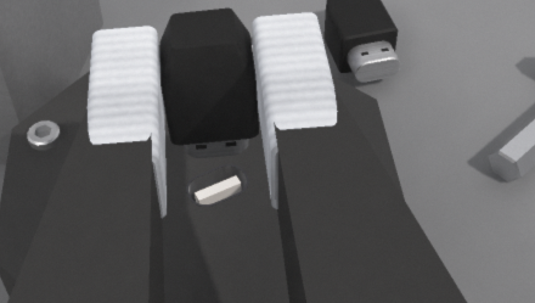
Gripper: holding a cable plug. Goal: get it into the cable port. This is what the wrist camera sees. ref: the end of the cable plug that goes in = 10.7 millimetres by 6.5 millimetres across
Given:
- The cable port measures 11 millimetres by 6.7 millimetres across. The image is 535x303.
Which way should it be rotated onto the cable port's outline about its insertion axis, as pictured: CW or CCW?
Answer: CCW

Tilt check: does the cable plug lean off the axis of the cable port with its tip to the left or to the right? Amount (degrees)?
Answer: right, 1.2°

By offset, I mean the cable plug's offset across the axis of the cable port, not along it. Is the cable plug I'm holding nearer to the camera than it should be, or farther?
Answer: It's nearer than it should be.

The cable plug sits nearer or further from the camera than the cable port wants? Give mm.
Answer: Nearer, 5.5 mm.

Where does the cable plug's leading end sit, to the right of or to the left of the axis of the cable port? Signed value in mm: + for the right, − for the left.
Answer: 0.4

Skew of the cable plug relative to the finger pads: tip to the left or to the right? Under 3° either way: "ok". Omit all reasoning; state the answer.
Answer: ok

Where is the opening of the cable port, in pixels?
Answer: x=217, y=185

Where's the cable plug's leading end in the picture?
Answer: x=216, y=142

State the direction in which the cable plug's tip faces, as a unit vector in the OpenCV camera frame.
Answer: [0.11, 0.71, 0.70]

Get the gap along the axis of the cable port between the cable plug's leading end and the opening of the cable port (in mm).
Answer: 18.3 mm

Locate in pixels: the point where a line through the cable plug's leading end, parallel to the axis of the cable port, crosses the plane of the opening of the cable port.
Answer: x=221, y=209

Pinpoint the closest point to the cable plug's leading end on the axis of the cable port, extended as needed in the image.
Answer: x=211, y=118

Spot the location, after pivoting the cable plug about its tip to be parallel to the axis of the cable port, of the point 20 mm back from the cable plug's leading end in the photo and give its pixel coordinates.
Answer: x=208, y=53
